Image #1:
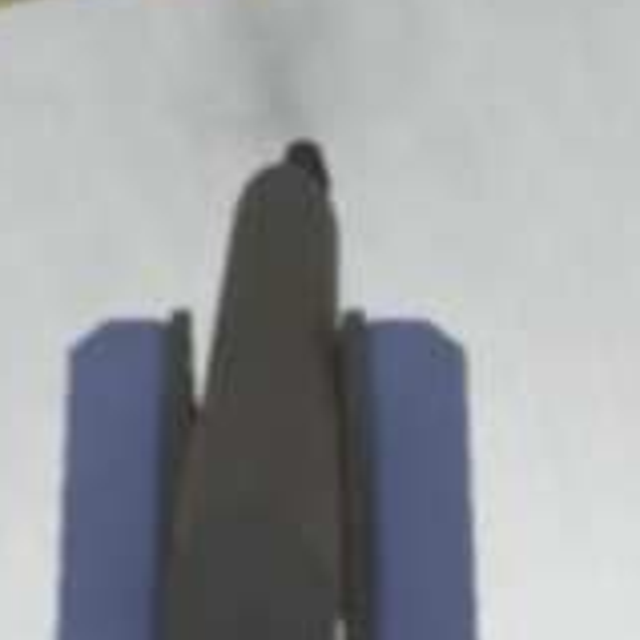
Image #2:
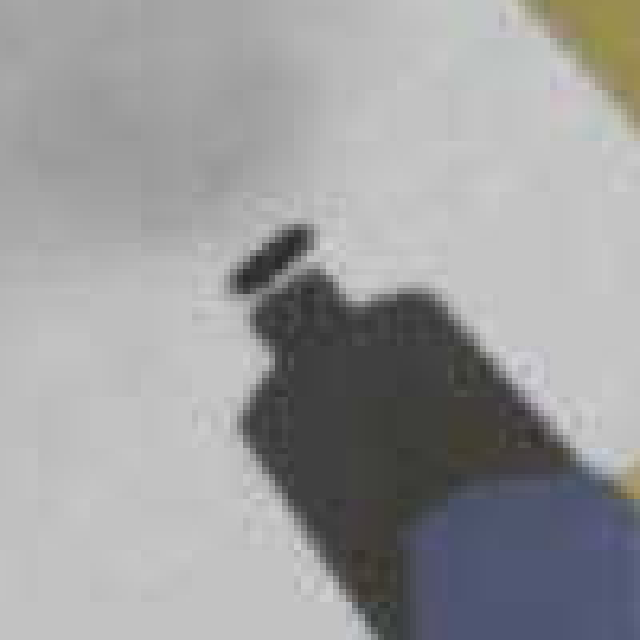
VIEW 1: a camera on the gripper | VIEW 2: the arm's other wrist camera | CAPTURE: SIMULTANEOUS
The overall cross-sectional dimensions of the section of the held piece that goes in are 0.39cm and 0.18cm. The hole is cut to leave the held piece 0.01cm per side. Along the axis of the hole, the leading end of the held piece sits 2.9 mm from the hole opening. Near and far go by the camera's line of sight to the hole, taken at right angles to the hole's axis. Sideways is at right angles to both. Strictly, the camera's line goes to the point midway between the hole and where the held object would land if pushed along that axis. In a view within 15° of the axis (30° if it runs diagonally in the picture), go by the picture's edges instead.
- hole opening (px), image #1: [307, 171]
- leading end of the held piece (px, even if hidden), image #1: [288, 201]
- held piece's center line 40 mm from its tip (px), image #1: [252, 618]
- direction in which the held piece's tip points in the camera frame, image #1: [0.05, -0.55, 0.83]
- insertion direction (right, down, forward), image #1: [0.00, -0.59, 0.81]
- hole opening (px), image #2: [271, 261]
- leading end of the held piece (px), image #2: [286, 297]
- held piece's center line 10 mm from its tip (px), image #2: [407, 455]
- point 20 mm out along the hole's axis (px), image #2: [503, 609]
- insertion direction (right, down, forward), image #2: [-0.46, -0.68, 0.57]
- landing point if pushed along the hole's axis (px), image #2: [255, 250]
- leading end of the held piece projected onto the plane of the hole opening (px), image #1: [288, 177]

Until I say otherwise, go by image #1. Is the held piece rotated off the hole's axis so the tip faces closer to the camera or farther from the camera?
farther

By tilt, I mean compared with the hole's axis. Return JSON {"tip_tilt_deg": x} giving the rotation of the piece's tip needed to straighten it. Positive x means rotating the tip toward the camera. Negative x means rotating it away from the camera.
{"tip_tilt_deg": 3}

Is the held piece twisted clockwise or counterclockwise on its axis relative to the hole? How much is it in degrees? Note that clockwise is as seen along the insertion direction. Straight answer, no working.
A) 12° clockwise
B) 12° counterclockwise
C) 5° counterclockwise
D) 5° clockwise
A

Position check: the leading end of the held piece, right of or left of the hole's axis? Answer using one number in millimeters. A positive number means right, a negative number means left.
-1.2

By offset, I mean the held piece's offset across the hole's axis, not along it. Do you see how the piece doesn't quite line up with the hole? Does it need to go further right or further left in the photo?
It needs to go further right.

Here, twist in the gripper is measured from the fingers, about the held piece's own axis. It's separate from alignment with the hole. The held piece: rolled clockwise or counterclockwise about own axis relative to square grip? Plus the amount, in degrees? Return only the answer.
counterclockwise, 2°

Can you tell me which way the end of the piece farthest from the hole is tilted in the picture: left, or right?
Left

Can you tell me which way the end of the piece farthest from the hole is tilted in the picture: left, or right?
Left
